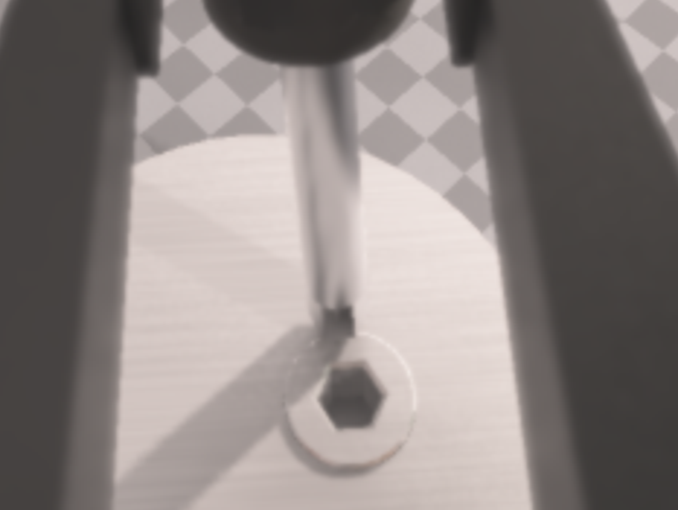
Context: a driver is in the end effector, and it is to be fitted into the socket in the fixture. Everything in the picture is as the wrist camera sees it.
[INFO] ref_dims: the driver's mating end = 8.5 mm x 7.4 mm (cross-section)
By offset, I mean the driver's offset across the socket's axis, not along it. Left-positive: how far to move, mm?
-1 mm
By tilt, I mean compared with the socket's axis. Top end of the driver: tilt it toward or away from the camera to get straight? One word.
toward
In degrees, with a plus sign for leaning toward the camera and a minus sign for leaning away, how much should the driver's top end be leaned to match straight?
+2°
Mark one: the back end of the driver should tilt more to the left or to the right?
right
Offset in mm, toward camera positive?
-10 mm
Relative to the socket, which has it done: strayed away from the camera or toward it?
away
